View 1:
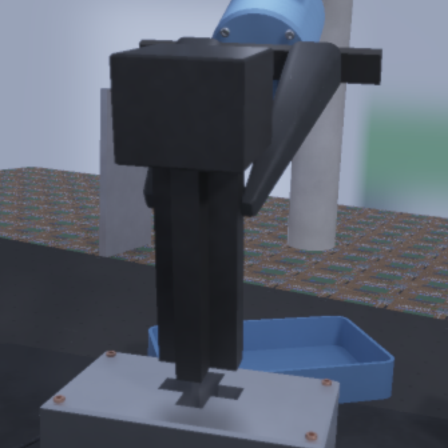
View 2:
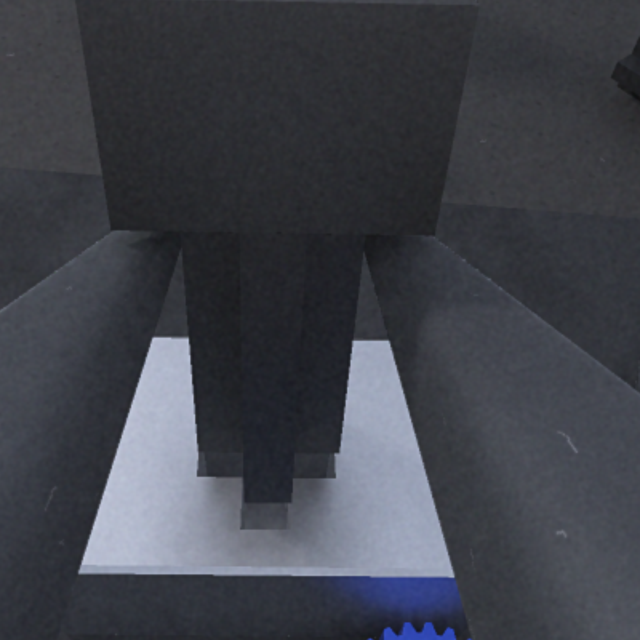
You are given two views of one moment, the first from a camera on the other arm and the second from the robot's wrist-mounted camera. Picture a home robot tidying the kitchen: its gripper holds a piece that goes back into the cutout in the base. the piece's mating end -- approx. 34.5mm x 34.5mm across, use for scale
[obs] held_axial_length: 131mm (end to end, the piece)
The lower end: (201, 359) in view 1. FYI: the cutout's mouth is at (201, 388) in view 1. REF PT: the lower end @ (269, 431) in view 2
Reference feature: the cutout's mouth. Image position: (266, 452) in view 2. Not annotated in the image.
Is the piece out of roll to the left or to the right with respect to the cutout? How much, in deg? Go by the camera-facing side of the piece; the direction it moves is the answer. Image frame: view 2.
0 degrees

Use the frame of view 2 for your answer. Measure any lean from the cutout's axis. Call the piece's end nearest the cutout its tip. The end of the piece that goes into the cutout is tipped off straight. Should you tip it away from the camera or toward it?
away

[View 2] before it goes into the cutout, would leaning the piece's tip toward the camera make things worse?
yes

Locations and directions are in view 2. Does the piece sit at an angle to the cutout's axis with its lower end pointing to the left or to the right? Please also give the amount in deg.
0 degrees
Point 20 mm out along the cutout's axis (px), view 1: (202, 345)
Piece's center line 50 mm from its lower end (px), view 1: (199, 252)
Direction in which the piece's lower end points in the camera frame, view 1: [-0.02, 0.95, 0.31]
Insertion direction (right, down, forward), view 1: [-0.05, 0.98, 0.17]
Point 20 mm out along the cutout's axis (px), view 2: (267, 419)
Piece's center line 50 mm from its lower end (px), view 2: (271, 296)
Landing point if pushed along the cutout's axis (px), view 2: (268, 453)
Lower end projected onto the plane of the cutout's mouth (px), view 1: (200, 388)
